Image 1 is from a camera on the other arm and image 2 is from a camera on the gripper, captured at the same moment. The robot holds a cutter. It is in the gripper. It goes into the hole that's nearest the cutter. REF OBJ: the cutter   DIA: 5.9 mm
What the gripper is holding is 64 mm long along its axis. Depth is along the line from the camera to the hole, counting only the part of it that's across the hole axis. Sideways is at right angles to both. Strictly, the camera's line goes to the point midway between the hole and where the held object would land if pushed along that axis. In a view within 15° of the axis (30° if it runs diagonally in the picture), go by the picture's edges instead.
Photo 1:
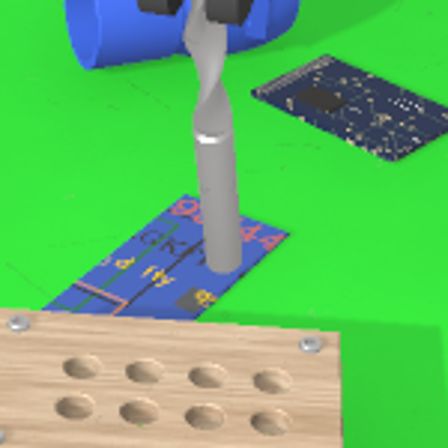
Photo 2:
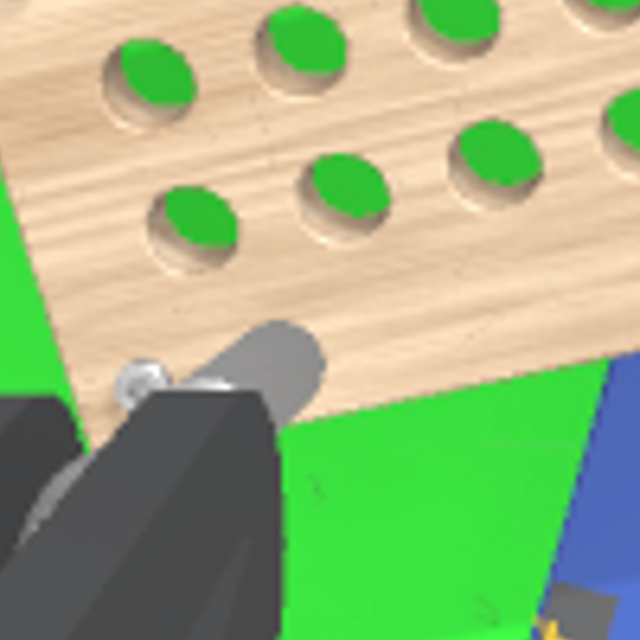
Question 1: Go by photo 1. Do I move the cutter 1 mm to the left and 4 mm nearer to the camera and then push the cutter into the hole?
Not yet. Swing the cutter's back end 8° to the right and 14° further from the camera, pivoting on its leading end. Then make that move, and guide it straight in.
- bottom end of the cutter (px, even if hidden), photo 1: [224, 262]
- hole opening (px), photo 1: [208, 375]
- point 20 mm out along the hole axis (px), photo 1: [218, 278]
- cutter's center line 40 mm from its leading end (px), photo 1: [207, 64]
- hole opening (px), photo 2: [341, 200]
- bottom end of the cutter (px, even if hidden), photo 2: [279, 365]
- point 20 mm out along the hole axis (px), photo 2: [278, 307]
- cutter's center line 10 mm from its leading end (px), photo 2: [254, 387]
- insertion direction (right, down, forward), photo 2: [0.00, -0.25, 0.97]
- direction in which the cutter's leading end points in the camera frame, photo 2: [-0.08, 0.02, 1.00]
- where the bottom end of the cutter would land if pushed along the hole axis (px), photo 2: [344, 250]
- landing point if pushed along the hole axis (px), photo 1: [214, 363]
